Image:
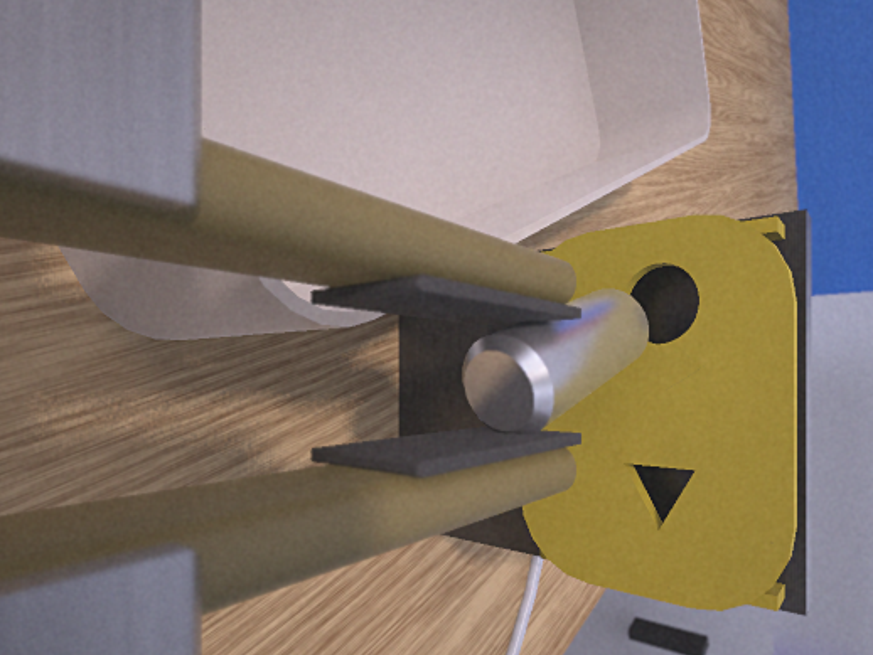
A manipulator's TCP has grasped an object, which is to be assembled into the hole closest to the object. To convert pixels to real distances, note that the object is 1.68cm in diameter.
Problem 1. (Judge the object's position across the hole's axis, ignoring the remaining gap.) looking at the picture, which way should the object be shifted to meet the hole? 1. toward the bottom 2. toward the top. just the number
2
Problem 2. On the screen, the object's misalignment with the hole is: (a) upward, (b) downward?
(b) downward
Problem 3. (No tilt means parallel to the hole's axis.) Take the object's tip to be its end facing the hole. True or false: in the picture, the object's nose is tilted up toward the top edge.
True
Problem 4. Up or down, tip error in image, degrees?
Up 17°
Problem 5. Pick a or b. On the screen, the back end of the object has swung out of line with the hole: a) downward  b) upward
a
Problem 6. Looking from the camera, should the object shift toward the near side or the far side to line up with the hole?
Near side
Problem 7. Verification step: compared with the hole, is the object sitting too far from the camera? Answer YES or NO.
YES
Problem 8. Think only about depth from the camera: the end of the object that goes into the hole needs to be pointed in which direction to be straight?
Toward the camera
